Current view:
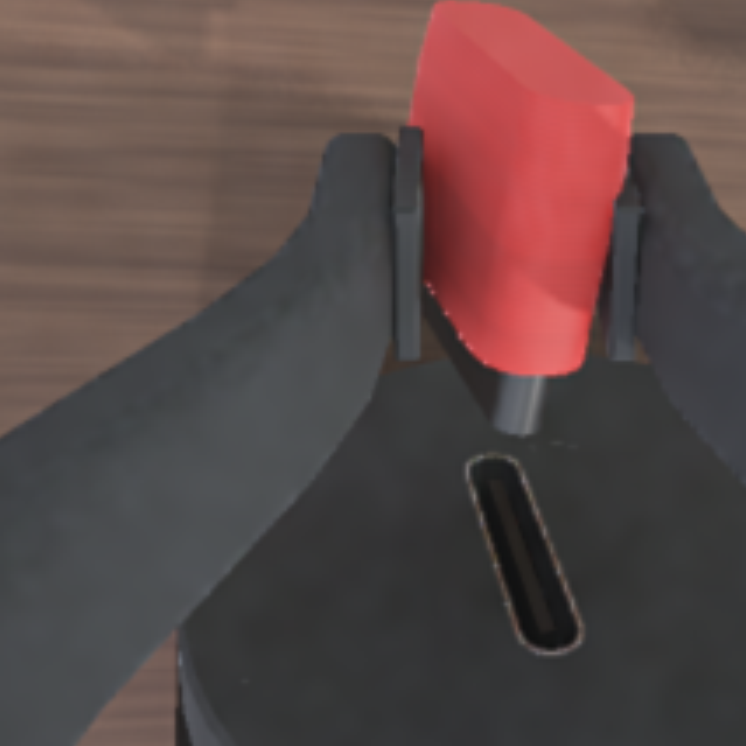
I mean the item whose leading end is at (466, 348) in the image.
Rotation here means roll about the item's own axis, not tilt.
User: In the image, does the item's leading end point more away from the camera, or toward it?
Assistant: away

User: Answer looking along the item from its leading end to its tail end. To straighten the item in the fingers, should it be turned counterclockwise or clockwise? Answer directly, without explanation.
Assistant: counterclockwise

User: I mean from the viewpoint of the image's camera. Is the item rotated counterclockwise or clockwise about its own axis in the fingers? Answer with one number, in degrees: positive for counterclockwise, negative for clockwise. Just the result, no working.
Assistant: 19.5

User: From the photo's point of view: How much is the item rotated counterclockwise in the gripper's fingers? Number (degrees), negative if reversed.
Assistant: 19.5
